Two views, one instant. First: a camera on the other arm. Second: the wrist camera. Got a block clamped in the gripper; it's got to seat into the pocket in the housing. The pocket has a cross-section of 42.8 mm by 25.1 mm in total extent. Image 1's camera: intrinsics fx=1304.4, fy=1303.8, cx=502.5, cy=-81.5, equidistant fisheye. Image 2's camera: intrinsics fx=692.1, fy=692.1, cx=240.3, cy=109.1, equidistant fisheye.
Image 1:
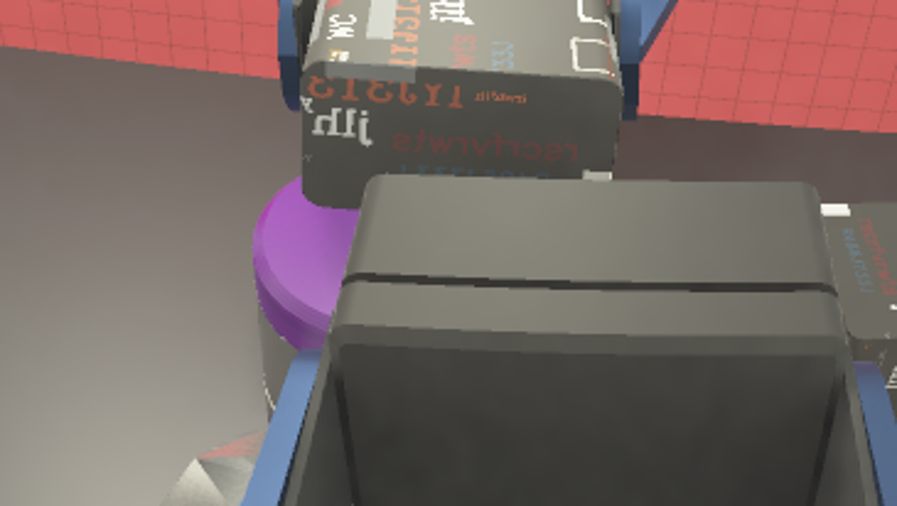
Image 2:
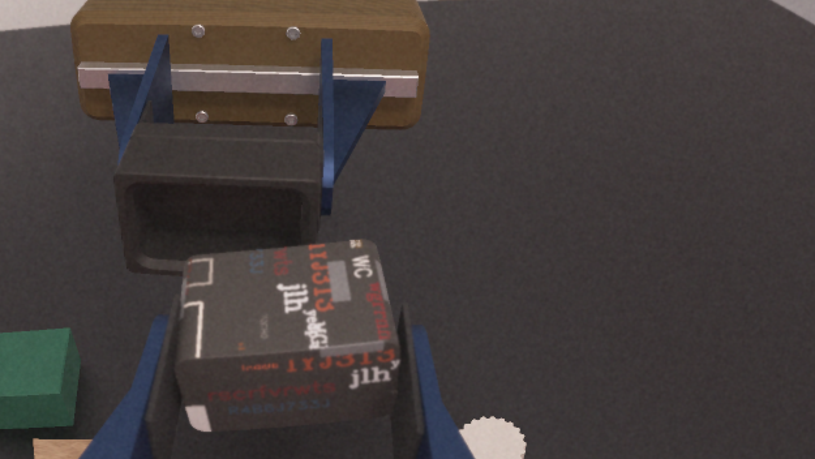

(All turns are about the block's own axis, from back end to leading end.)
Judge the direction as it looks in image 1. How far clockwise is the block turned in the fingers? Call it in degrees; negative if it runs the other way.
6.0
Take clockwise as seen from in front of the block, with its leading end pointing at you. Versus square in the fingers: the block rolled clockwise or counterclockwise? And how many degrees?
6.0 degrees clockwise
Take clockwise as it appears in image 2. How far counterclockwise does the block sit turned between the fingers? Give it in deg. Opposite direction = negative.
6.0
